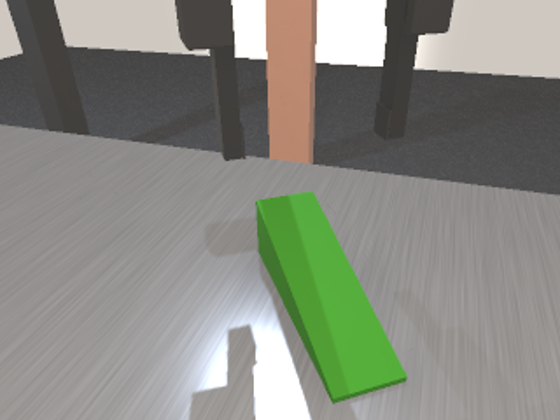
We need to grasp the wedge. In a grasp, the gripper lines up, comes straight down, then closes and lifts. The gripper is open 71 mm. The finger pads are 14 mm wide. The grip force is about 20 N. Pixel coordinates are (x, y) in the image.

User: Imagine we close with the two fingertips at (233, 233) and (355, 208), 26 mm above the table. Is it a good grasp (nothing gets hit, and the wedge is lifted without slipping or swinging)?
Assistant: Yes.
